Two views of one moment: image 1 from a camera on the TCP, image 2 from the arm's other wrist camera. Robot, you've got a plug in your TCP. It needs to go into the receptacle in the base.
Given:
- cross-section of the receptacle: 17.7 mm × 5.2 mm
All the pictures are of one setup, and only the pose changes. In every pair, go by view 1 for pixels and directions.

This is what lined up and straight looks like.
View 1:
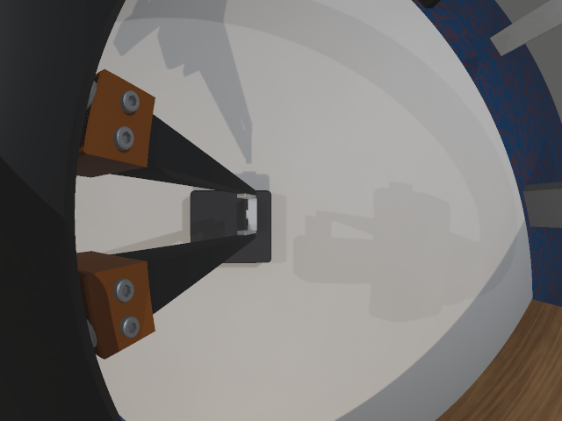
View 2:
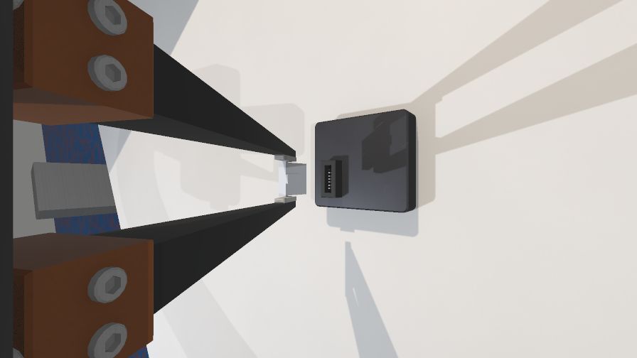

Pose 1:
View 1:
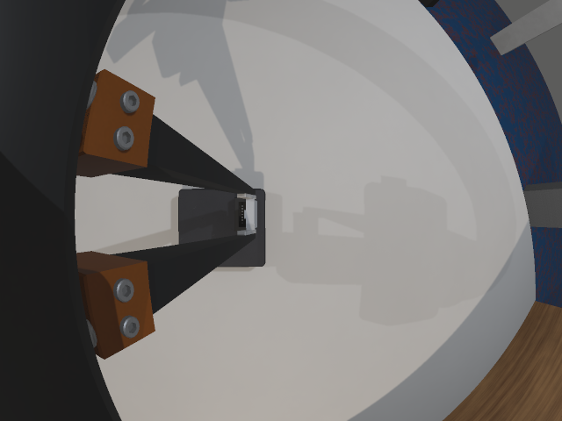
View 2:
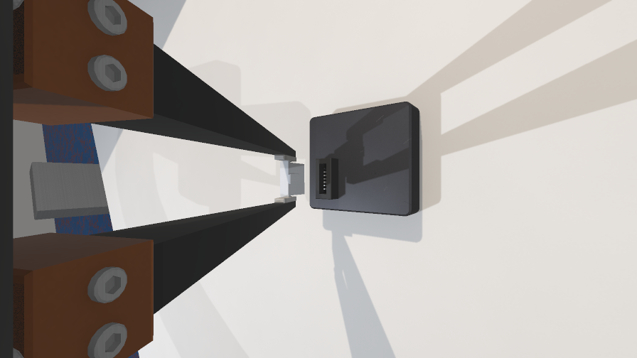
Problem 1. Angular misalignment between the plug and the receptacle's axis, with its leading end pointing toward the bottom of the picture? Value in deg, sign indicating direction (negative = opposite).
0

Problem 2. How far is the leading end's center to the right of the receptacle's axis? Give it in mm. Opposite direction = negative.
7.7

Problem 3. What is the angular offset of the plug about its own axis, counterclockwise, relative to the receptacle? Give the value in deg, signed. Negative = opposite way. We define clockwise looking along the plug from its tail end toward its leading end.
1

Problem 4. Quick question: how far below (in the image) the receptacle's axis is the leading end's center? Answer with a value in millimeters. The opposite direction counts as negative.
-0.2
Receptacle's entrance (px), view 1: (242, 214)

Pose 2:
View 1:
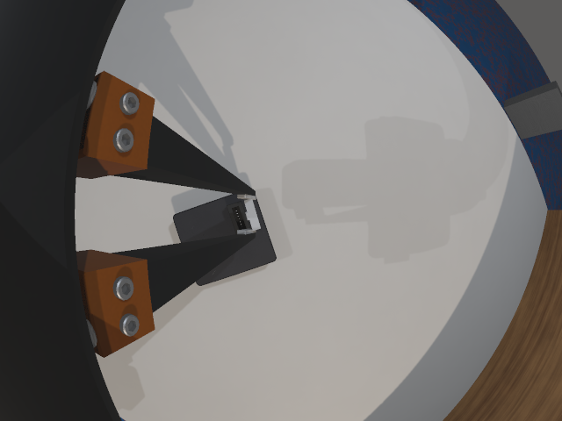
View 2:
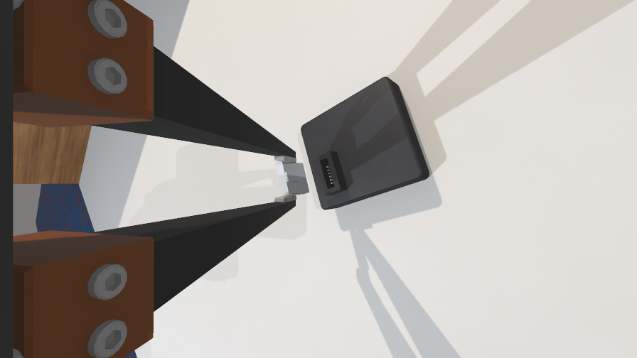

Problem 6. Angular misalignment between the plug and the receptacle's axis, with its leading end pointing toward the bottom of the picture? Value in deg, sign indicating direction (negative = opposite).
0

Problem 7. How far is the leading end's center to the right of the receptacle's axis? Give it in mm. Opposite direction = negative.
8.3

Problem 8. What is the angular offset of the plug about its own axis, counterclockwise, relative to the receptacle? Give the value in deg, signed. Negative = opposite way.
-2

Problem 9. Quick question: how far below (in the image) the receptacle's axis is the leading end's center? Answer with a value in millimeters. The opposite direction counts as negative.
-3.1
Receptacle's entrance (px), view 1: (239, 218)

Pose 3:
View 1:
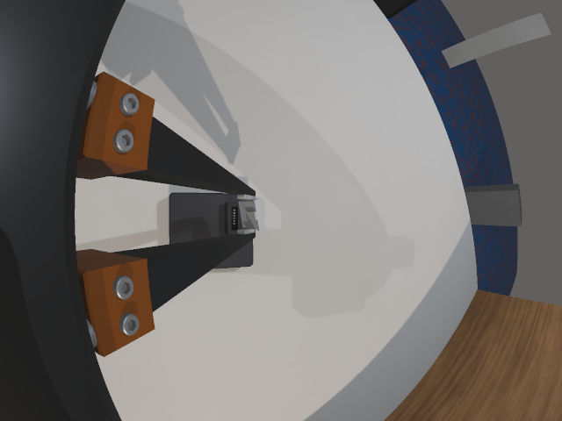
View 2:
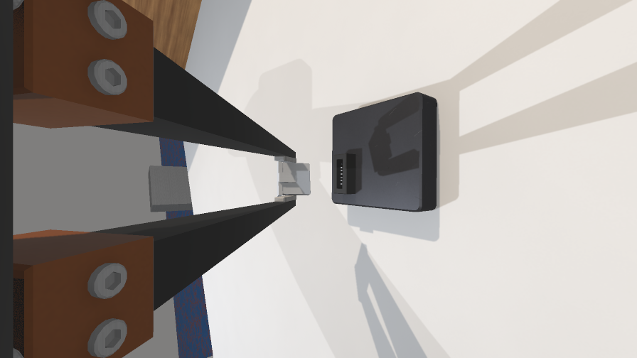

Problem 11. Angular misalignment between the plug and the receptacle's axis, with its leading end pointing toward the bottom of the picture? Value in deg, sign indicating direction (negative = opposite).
-1

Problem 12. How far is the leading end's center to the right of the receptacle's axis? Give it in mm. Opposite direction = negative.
0.4

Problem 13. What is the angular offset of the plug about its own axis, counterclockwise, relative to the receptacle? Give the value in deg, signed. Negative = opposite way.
13

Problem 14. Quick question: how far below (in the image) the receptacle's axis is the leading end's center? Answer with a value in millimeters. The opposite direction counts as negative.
-3.6
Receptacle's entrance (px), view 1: (234, 218)

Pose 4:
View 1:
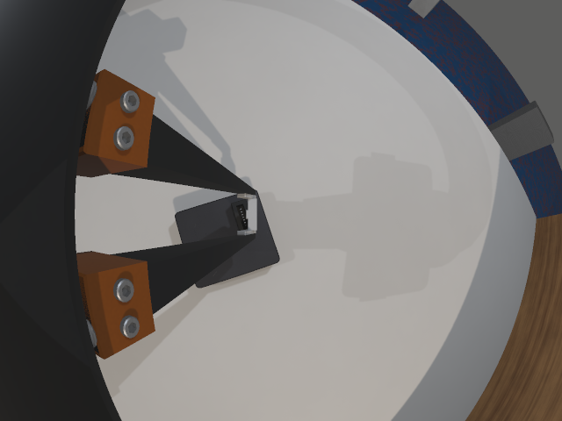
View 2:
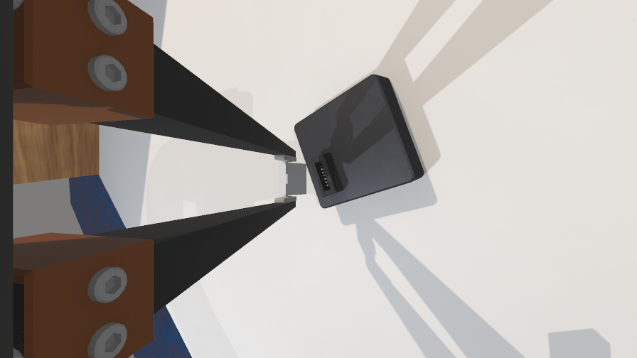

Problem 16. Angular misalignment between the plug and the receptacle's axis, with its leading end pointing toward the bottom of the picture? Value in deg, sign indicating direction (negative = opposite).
-9

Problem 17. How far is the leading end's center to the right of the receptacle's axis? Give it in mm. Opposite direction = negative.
4.7

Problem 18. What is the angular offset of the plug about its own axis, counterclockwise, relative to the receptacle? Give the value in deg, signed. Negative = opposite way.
-17
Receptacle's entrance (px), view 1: (243, 216)

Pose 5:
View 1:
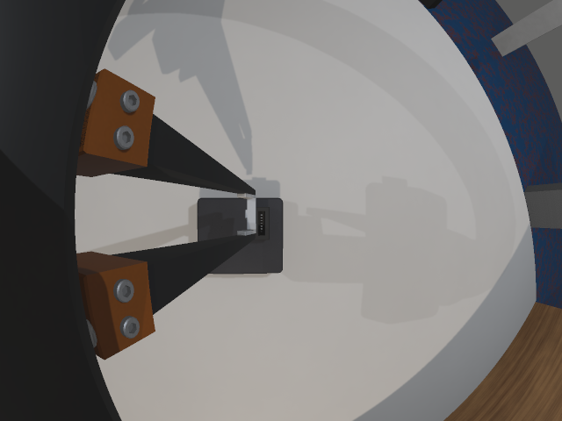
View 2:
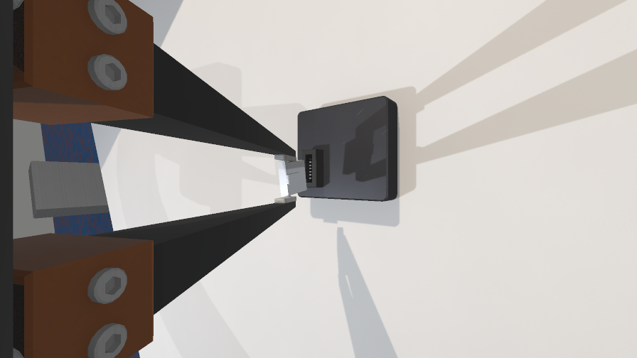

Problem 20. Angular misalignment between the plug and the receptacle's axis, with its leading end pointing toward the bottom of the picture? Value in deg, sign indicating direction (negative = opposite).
9

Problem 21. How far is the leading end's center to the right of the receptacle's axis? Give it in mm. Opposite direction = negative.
-7.2

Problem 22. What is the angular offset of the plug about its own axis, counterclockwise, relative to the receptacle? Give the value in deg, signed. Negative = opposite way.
0

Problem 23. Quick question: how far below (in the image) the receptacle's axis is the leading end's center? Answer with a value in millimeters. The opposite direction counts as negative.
-4.4
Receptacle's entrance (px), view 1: (261, 223)
